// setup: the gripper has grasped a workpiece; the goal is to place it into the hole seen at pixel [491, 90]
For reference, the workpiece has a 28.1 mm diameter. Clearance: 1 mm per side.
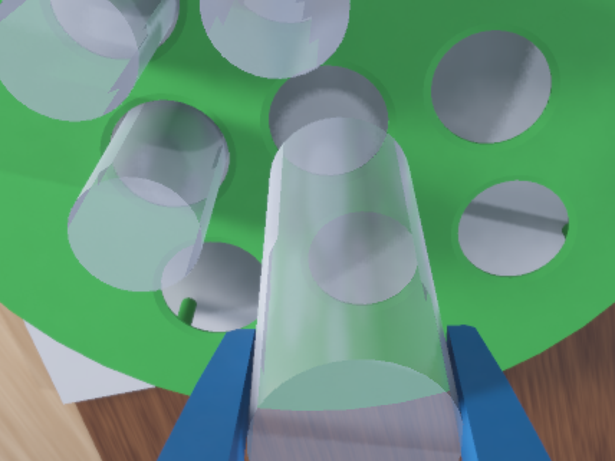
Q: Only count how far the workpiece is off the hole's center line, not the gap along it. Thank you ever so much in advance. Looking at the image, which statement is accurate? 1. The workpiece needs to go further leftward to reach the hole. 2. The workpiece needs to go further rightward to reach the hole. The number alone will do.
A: 2
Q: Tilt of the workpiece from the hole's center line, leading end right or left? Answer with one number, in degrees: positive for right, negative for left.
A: -1
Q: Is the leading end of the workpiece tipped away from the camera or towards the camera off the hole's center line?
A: Towards
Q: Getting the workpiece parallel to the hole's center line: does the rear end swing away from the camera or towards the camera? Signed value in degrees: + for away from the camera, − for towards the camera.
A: -2
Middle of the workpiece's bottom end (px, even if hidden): (340, 178)
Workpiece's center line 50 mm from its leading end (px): (349, 334)
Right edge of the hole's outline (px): (551, 77)
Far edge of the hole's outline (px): (500, 144)
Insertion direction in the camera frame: [-0.04, -0.45, 0.89]
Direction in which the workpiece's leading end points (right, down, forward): [-0.07, -0.48, 0.88]
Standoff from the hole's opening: 44.2 mm
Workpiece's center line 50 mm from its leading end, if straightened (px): (339, 325)
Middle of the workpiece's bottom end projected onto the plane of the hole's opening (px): (340, 99)
